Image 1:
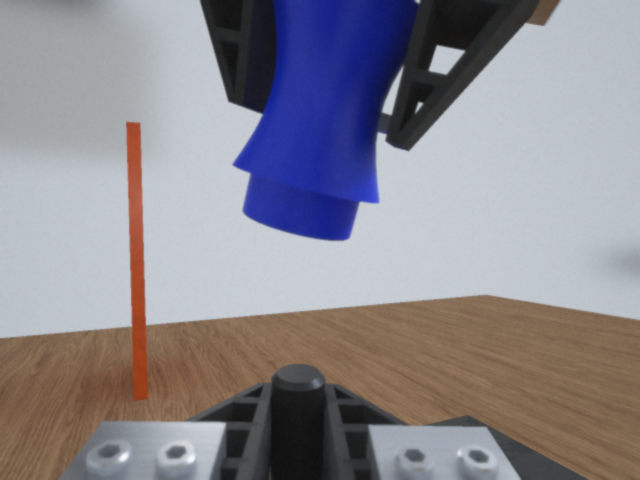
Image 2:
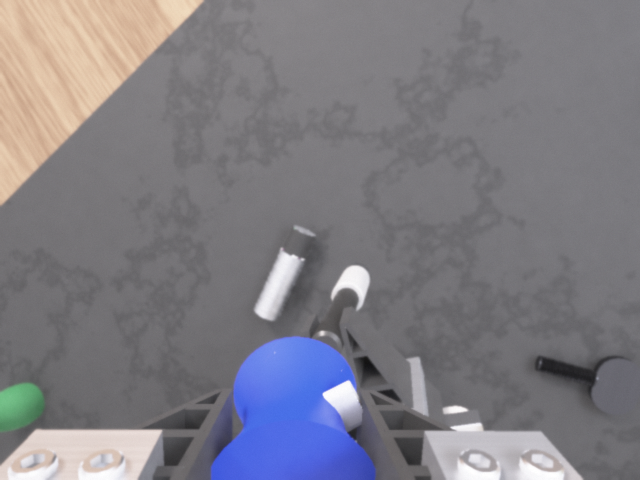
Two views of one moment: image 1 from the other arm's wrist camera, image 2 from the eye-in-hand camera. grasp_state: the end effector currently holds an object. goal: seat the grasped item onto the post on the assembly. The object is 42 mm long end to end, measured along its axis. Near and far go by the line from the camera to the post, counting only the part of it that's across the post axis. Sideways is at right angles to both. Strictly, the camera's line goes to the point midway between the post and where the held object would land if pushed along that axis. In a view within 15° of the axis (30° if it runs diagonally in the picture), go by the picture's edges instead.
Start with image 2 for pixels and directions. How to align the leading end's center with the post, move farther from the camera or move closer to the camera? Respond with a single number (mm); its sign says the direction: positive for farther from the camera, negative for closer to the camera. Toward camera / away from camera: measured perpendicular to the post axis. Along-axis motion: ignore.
3.2

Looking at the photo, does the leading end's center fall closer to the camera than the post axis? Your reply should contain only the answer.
yes

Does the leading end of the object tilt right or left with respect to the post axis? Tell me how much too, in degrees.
left, 13 degrees

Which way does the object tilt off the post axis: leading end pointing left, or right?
left
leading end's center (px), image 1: (296, 223)
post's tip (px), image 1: (298, 372)
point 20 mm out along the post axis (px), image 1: (300, 277)
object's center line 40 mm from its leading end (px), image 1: (348, 17)
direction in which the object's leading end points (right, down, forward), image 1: [-0.25, 0.94, 0.22]
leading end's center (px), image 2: (295, 377)
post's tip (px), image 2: (325, 347)
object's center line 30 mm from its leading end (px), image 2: (294, 452)
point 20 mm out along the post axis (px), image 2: (312, 375)
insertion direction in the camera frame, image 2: [0.20, -0.18, 0.96]
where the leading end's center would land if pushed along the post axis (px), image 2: (318, 334)
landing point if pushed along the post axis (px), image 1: (294, 362)

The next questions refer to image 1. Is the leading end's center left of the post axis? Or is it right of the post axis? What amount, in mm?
left, 1.0 mm

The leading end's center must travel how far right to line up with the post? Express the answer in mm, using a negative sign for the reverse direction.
1.0
